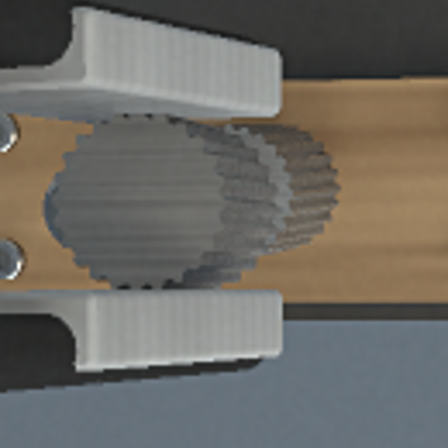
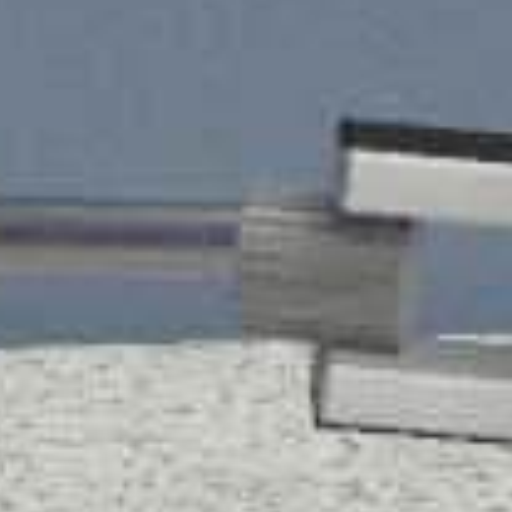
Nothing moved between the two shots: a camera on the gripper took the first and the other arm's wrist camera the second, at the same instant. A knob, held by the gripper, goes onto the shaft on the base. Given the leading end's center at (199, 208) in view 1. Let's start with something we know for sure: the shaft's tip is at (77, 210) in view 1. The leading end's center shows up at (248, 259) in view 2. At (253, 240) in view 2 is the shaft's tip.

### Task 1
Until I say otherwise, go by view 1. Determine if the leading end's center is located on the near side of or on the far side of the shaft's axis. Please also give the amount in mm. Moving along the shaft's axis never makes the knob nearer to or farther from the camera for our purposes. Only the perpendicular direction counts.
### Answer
near side, 12.9 mm
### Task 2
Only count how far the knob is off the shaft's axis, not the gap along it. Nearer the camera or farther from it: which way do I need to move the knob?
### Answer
Farther from it.
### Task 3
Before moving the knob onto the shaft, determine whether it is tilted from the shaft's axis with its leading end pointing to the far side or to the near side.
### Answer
far side
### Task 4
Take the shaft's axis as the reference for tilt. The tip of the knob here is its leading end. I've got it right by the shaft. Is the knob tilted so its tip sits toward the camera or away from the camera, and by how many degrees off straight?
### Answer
Tip away from the camera, 4.9°
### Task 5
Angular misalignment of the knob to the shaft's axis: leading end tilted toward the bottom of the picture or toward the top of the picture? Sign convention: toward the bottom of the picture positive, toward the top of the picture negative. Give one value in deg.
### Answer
4.3
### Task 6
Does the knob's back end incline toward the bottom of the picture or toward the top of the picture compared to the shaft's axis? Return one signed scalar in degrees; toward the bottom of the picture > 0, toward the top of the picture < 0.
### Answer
-4.3
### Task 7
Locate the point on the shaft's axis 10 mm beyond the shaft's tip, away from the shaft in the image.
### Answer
(29, 215)
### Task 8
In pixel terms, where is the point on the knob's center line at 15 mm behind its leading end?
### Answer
(145, 202)
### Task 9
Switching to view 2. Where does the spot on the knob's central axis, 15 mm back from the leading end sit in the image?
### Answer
(391, 278)
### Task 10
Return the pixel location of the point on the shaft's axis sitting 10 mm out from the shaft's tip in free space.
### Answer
(345, 243)
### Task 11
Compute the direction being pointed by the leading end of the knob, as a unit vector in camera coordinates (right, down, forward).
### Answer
[-0.97, -0.14, 0.18]
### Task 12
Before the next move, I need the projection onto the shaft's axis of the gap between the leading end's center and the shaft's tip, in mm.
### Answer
1.0 mm
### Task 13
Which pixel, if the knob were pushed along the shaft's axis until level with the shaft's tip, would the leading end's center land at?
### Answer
(238, 259)
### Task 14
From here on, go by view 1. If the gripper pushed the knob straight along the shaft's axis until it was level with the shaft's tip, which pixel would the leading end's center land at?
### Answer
(203, 207)
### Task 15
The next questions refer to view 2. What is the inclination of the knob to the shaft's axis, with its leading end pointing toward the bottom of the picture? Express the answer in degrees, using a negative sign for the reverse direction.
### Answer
-5.4
